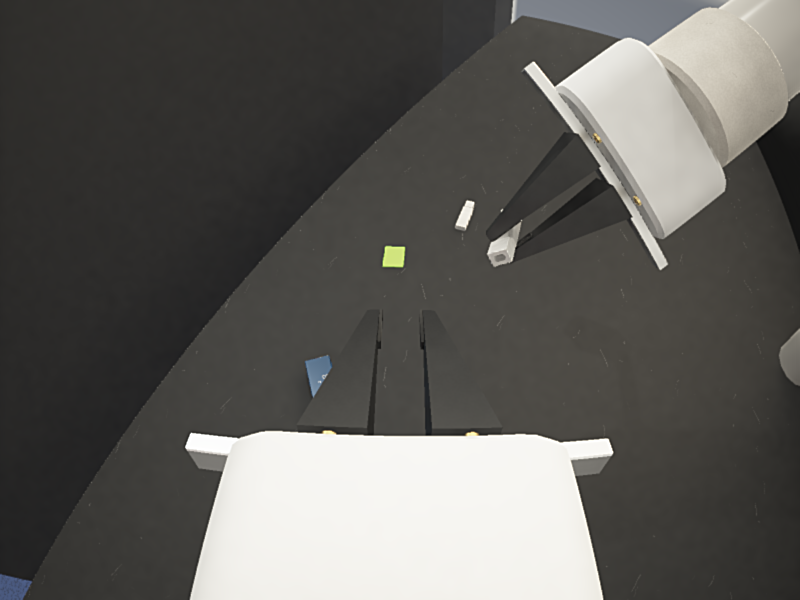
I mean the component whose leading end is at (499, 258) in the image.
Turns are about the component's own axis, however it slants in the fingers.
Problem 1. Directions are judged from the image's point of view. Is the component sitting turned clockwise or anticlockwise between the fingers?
Clockwise

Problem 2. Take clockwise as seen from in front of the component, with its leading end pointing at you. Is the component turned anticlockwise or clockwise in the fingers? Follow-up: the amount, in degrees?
14° clockwise
